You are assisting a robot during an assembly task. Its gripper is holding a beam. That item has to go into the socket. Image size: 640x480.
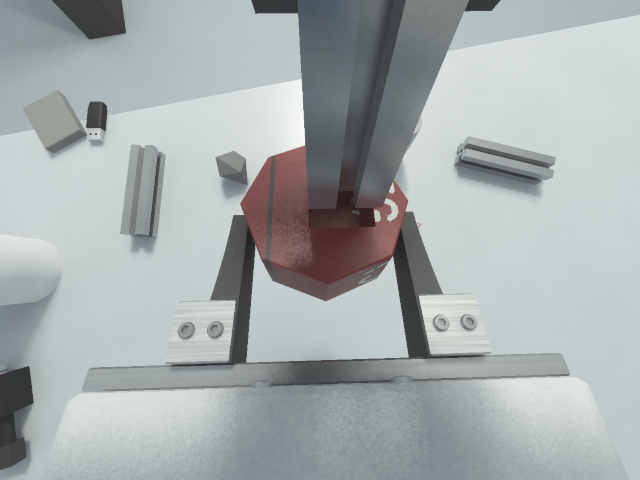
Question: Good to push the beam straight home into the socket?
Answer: Yes. It's lined up and straight, so slide it straight in.

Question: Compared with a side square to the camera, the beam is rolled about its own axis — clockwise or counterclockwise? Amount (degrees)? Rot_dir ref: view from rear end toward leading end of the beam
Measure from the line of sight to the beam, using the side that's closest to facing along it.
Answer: counterclockwise, 10°

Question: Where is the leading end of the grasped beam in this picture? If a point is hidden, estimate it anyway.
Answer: (343, 178)

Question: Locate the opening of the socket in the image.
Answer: (340, 199)

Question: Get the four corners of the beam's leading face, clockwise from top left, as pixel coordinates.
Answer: (307, 152), (373, 151), (382, 207), (308, 209)

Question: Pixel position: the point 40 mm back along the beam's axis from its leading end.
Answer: (366, 9)

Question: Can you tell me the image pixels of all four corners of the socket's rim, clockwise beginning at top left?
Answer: (307, 174), (368, 173), (375, 226), (308, 228)

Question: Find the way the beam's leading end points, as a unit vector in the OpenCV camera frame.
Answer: [-0.01, 0.42, 0.91]

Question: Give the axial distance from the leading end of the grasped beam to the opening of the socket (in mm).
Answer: 10.4 mm

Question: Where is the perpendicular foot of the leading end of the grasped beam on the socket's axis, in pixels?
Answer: (343, 178)

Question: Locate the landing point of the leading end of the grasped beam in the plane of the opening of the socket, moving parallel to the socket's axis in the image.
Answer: (340, 199)
